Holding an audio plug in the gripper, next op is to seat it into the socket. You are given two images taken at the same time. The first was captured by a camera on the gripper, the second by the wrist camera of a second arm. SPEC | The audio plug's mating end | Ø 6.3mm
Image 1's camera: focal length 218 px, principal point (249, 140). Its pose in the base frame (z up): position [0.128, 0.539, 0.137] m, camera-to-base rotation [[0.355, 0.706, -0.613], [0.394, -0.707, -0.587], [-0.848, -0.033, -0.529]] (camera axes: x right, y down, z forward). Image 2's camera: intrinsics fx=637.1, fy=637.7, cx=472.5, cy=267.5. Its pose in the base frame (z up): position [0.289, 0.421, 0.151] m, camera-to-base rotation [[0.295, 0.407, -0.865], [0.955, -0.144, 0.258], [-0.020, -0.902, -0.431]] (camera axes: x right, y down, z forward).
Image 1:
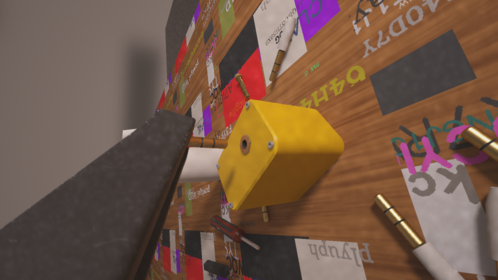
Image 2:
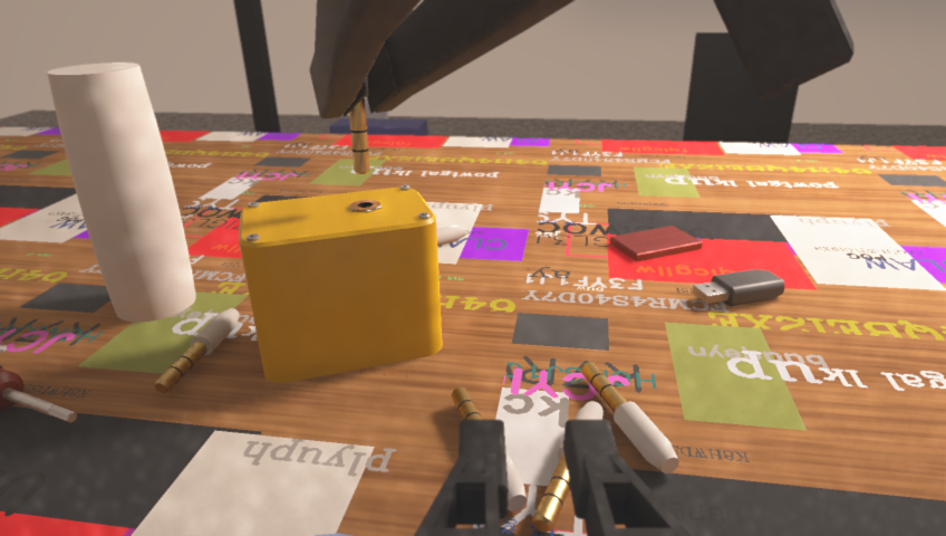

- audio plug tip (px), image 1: (226, 144)
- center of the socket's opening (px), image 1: (244, 144)
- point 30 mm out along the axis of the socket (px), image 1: (201, 143)
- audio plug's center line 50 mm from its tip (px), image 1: (139, 138)
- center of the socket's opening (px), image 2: (365, 204)
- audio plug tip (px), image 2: (362, 172)
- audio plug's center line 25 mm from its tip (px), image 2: (357, 109)
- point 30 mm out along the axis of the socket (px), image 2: (358, 132)
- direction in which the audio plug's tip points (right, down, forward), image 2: [0.01, 0.92, 0.39]
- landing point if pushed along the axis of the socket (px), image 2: (365, 205)
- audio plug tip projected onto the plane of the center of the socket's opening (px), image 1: (244, 144)
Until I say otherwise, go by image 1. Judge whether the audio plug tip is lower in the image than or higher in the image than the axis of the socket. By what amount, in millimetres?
lower, 0.1 mm
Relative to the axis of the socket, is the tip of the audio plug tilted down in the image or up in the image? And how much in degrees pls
down, 2 deg
